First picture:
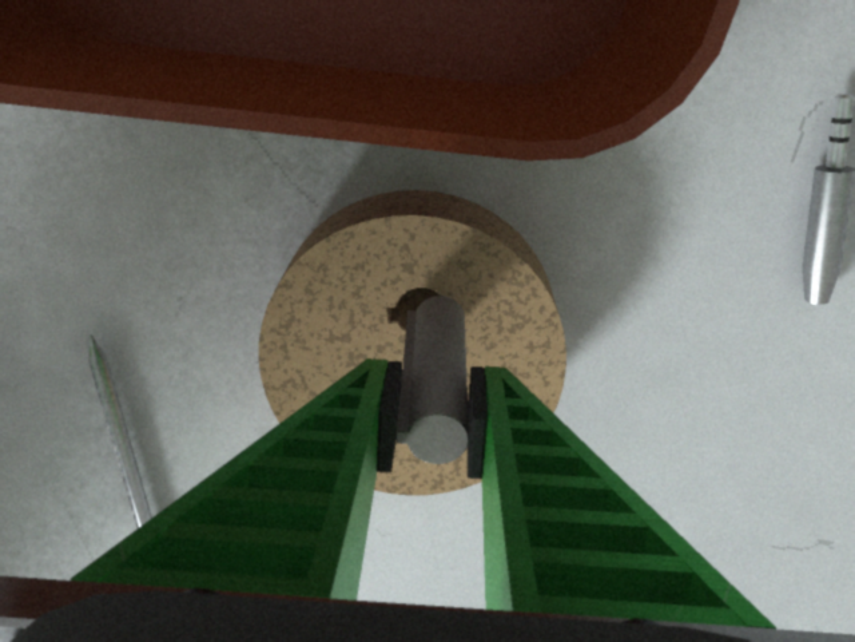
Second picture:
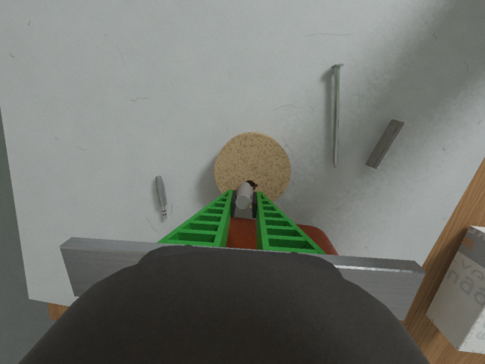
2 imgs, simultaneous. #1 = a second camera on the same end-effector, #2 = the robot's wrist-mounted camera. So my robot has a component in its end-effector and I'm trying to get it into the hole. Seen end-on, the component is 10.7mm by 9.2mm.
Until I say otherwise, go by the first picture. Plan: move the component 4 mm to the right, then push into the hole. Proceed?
No. That move goes the wrong way. Swing the component's back end 6 degrees nearer to the camera, pivoting on its leading end. Turn it 9 degrees anticlockwise, as seen from its back end. Shift the component 4 mm to the left. Then guide it straight in.
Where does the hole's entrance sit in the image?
(421, 312)
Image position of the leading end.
(440, 317)
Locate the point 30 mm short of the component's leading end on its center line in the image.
(438, 407)
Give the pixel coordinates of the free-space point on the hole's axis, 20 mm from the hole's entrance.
(417, 356)
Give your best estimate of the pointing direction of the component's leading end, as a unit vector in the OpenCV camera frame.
[0.02, -0.48, 0.88]
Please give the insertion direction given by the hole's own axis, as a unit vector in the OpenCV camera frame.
[0.03, -0.39, 0.92]
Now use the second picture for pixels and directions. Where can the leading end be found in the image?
(244, 187)
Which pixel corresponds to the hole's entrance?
(249, 186)
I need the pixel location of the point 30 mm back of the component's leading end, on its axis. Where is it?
(243, 198)
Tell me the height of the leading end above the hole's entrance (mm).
3 mm
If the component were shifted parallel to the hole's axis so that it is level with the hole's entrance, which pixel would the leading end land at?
(245, 186)
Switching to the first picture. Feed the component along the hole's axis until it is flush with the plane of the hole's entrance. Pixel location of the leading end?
(440, 311)
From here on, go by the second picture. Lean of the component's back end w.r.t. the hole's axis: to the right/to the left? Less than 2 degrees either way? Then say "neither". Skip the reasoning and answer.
neither
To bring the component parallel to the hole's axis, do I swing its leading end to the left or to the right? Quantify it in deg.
left, 1 degree
